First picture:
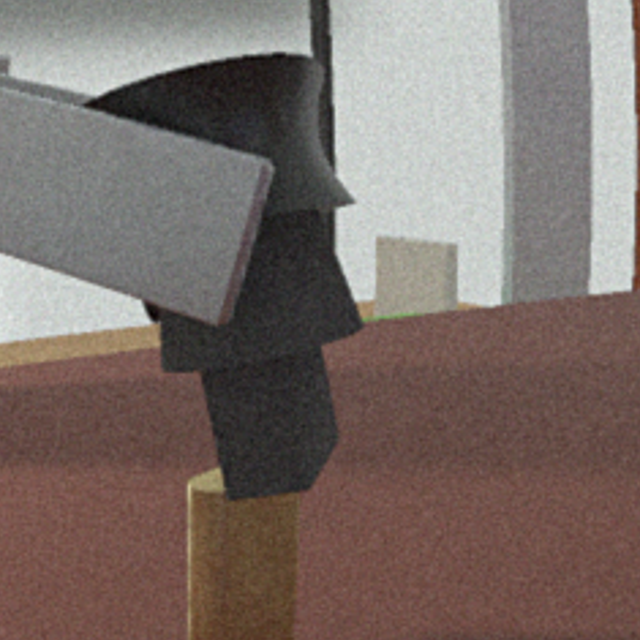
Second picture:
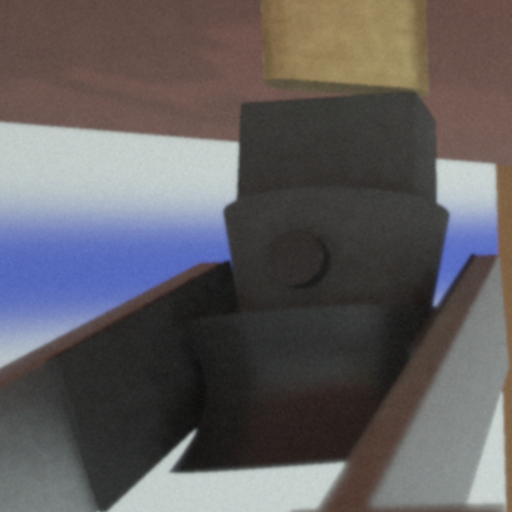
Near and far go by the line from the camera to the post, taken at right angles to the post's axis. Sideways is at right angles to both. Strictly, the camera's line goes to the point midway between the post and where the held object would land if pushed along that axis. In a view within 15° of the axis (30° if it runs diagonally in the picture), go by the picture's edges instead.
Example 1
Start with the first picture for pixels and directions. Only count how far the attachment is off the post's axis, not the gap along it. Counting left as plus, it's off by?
-6.3 mm
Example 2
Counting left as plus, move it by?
6.3 mm
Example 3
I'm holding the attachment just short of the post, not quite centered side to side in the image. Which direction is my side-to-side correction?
Leftward.
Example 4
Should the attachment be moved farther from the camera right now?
Yes
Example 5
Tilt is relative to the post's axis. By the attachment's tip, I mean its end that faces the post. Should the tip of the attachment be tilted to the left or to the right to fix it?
The tip should be tilted to the left.
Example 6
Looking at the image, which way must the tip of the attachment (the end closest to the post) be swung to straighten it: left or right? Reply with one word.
left
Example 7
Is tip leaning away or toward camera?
toward
